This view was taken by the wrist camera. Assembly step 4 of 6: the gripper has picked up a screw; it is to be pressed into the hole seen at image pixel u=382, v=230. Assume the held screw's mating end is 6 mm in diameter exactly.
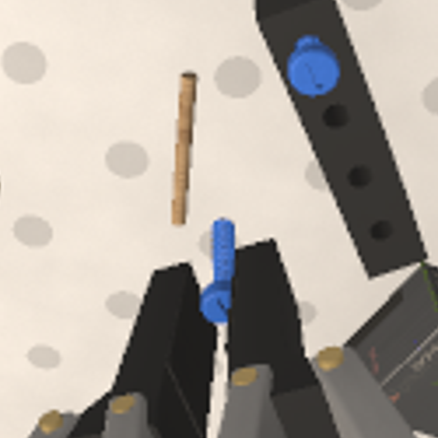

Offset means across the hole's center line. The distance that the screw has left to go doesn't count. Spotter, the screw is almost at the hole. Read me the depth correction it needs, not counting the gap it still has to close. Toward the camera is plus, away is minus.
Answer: -12 mm
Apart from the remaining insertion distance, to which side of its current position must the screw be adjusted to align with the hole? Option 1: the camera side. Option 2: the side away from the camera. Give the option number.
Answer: 2
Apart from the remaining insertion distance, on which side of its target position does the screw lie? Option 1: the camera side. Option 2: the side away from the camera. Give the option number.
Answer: 1
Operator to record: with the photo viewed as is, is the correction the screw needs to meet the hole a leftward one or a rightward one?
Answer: Rightward
